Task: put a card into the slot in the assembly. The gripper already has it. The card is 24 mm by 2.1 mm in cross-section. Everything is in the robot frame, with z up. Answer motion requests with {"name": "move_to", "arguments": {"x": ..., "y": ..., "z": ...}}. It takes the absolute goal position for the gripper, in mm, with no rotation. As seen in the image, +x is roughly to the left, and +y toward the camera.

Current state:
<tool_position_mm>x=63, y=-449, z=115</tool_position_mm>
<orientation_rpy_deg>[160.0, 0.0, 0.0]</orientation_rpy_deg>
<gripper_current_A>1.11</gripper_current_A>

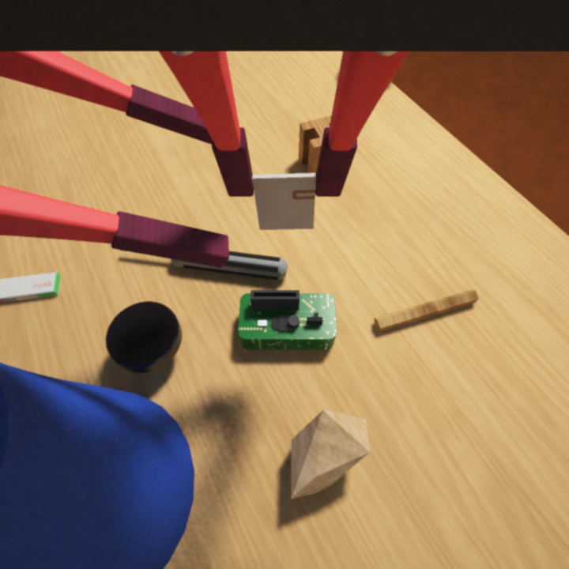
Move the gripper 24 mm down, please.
{"name": "move_to", "arguments": {"x": 63, "y": -449, "z": 91}}
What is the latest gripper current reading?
1.11 A
